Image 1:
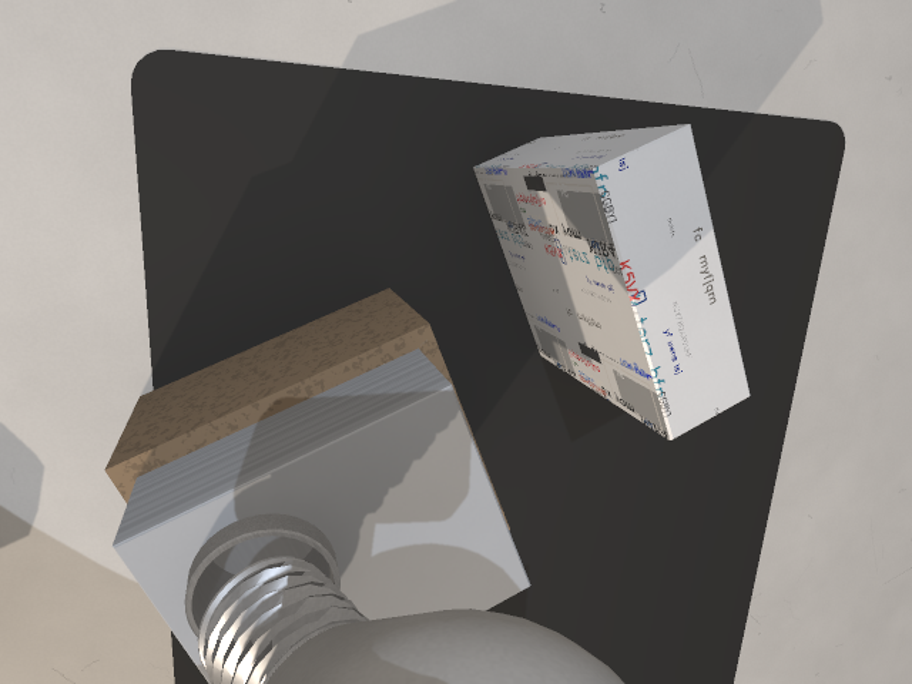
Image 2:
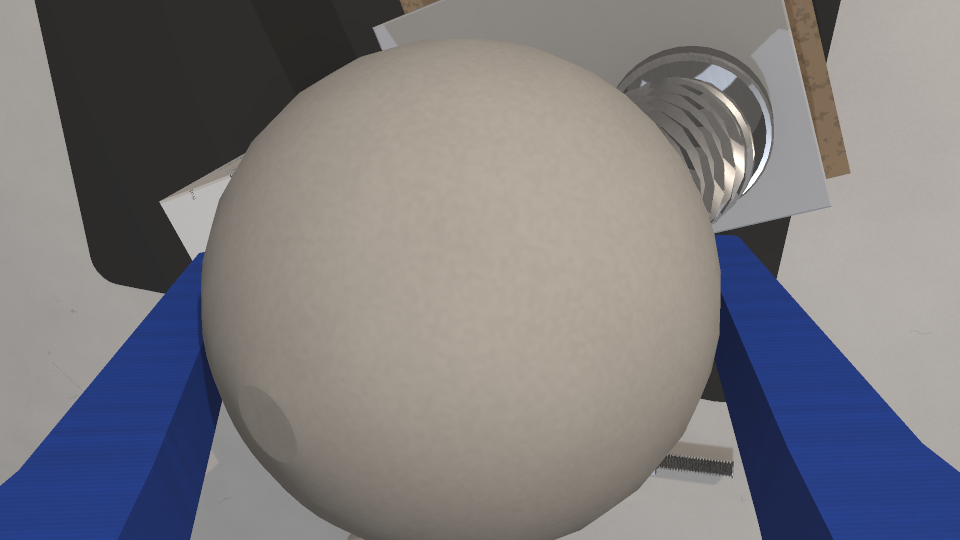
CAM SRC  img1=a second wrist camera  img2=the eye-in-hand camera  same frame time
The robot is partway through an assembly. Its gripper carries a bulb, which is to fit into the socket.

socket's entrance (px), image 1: [265, 597]
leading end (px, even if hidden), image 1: [264, 616]
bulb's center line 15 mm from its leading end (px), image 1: [298, 661]
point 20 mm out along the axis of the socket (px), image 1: [268, 672]
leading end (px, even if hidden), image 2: [684, 149]
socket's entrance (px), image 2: [684, 138]
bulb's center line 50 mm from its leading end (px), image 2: [512, 262]
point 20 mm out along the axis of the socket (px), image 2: [675, 176]
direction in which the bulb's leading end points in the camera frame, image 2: [0.61, -0.39, 0.68]
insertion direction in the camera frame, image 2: [0.29, -0.43, 0.85]
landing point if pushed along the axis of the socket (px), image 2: [686, 139]
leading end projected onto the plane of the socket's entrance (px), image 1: [263, 597]

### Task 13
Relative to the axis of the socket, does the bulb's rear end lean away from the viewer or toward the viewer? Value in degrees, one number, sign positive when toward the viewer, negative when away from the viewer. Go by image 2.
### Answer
-5

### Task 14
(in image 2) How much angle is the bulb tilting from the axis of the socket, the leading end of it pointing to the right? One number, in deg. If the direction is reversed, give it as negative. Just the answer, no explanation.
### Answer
21

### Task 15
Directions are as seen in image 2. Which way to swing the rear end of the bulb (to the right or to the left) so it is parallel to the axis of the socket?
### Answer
right

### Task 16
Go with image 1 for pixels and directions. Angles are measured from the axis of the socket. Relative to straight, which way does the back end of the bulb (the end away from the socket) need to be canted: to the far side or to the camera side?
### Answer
Far side
